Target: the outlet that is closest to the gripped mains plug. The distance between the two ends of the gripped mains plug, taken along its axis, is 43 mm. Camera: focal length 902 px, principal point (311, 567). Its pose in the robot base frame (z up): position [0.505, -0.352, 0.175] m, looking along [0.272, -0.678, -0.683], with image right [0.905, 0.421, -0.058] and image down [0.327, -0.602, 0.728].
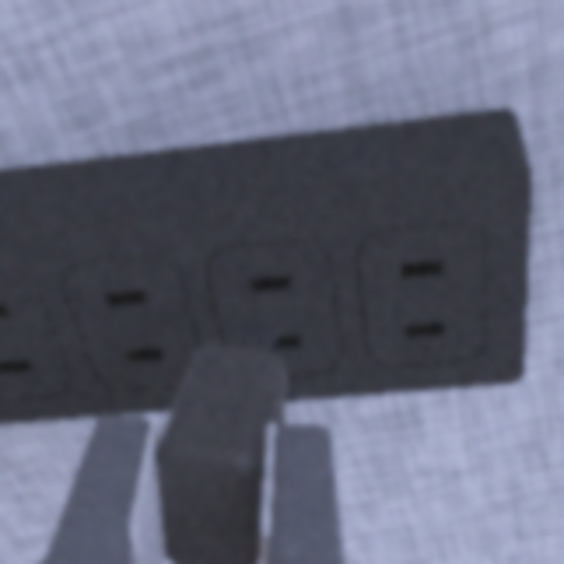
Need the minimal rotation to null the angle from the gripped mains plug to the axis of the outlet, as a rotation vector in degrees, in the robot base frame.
[-3, 5, 0]
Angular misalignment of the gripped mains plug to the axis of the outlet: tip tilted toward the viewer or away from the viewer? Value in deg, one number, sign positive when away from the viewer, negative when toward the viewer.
-1
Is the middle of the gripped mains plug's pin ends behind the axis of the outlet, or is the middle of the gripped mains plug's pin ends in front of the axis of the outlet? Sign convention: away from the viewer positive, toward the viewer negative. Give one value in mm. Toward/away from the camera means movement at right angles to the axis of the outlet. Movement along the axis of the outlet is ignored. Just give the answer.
1.9
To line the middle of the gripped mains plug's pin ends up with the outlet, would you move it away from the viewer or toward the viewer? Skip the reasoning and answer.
toward
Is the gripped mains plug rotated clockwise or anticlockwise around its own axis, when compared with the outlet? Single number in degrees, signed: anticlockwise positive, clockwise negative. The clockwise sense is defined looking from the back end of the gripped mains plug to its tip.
-11
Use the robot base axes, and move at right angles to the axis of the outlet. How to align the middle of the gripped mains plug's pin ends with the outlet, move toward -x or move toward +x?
+x
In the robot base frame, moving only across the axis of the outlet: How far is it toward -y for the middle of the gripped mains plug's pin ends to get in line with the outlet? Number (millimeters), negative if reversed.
-2.2
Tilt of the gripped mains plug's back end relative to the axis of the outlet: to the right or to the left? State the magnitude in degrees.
5 degrees left
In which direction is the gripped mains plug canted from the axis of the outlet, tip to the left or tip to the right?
right
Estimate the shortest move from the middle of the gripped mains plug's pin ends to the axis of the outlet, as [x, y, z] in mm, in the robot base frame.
[1.1, 2.2, 0.0]
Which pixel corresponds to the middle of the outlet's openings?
(276, 314)
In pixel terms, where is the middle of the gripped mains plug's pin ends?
(260, 356)
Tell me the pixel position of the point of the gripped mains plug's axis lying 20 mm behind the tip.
(238, 424)
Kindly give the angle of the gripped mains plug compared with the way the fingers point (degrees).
8
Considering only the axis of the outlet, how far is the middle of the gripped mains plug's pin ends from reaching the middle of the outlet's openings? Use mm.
12.0 mm
